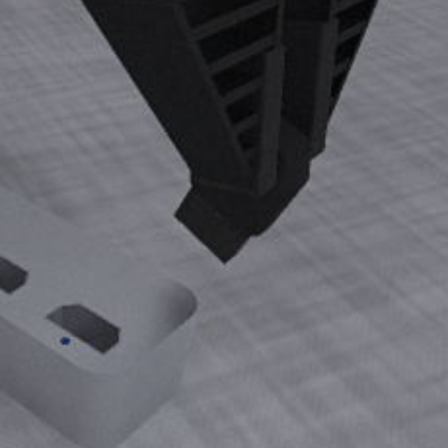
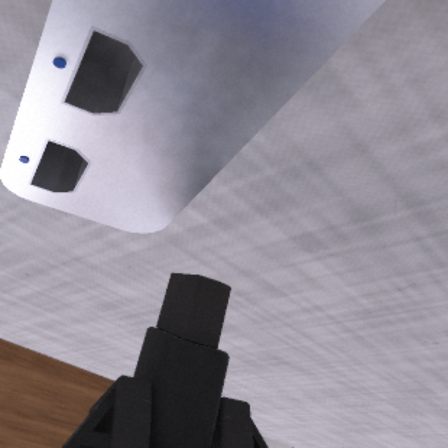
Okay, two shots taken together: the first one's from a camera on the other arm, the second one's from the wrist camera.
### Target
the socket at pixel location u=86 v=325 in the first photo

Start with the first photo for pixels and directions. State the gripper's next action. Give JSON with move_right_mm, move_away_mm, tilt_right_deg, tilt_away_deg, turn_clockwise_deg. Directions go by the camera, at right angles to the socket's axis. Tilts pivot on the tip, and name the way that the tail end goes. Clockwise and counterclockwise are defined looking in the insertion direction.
{"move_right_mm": -24.6, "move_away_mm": -26.7, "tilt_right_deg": -17, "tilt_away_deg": 13, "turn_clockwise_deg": 0}
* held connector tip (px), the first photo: (208, 232)
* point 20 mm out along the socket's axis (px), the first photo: (91, 252)
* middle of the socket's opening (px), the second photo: (59, 170)
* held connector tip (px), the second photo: (202, 279)
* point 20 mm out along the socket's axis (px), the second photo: (23, 268)
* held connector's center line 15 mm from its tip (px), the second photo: (182, 357)
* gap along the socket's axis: 9.9 mm
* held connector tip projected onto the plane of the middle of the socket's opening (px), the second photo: (205, 236)
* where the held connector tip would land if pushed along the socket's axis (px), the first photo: (202, 266)
